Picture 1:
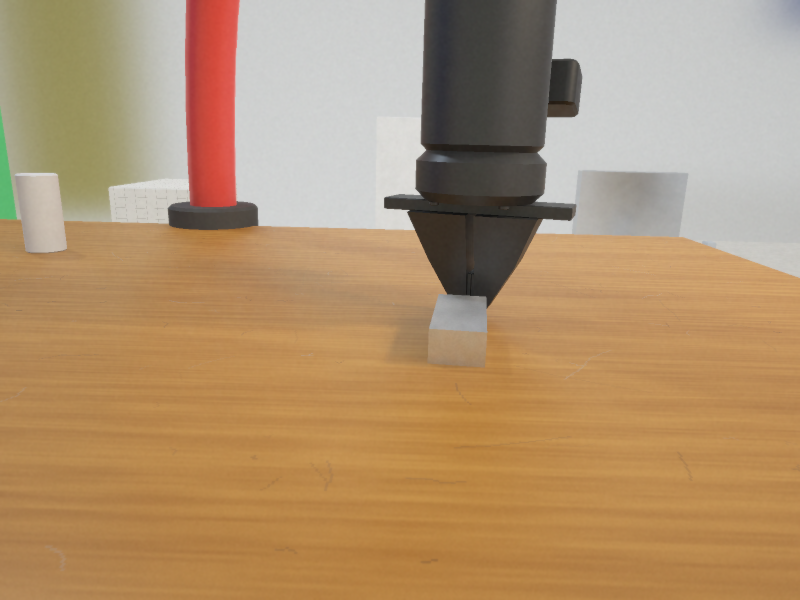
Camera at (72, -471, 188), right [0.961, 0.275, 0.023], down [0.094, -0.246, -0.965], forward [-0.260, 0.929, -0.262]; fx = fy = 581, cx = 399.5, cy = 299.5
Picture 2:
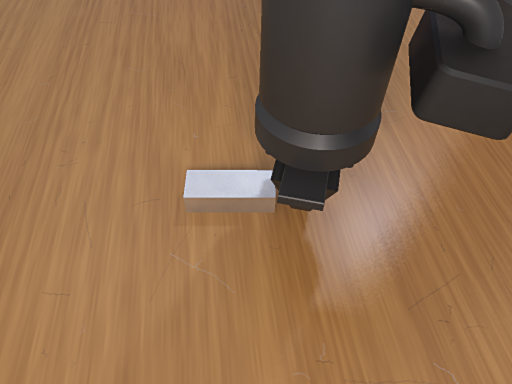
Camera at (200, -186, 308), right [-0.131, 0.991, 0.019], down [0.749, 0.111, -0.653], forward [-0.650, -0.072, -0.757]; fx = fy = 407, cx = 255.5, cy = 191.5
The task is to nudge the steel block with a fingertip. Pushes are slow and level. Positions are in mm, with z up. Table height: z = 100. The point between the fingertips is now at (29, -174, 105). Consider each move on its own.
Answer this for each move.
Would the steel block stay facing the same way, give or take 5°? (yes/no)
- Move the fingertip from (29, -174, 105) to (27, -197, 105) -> yes
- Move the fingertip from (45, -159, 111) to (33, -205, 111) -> yes
